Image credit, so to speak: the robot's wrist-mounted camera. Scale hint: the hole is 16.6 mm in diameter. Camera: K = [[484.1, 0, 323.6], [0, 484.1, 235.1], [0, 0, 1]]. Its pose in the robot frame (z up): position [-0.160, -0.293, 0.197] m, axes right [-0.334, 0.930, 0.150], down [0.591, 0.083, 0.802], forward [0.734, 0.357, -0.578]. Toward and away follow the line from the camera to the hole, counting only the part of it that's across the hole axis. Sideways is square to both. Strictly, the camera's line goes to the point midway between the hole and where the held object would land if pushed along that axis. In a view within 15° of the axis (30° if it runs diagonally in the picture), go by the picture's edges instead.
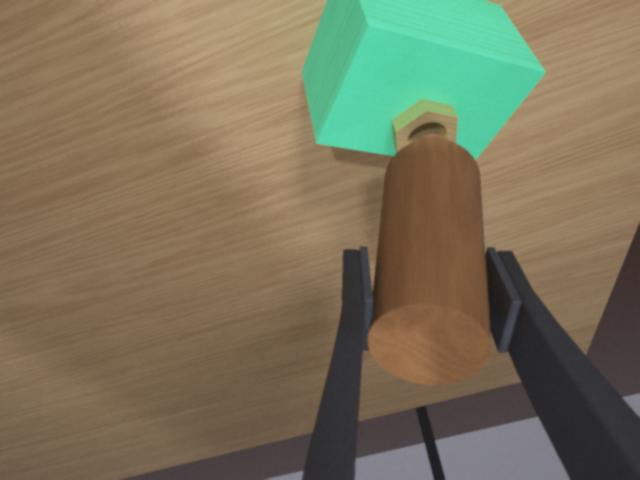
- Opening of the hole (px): [426, 137]
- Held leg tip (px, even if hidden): [432, 151]
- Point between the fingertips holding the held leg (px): [423, 270]
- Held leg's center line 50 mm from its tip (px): [430, 223]
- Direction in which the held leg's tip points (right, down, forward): [0.18, -0.60, 0.78]
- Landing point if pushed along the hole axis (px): [426, 137]
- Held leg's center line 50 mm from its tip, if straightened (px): [473, 254]
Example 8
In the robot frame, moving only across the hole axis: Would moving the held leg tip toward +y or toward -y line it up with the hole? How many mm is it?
0.0 mm
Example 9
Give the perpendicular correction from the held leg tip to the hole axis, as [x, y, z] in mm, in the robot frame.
[0.0, 0.0, 0.0]
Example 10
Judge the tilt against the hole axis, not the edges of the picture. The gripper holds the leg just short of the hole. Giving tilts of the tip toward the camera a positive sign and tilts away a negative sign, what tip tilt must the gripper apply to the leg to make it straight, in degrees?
+23°
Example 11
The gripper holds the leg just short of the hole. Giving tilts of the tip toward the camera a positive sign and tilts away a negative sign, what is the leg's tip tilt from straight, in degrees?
-23°
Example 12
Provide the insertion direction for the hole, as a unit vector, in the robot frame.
[0.00, 0.00, -1.00]
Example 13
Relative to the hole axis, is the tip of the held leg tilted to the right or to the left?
Right
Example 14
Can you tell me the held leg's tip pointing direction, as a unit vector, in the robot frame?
[0.15, 0.40, -0.90]
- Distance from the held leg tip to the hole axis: 0.0 mm
